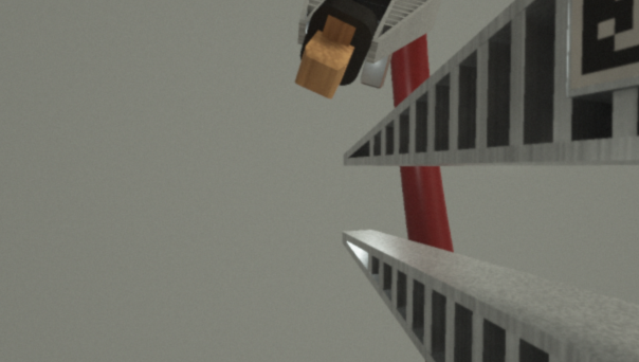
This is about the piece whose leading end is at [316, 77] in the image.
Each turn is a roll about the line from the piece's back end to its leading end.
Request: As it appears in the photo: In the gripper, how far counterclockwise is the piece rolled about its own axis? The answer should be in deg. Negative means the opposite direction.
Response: -12.1
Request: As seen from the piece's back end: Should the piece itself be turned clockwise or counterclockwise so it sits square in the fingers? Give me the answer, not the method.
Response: Clockwise
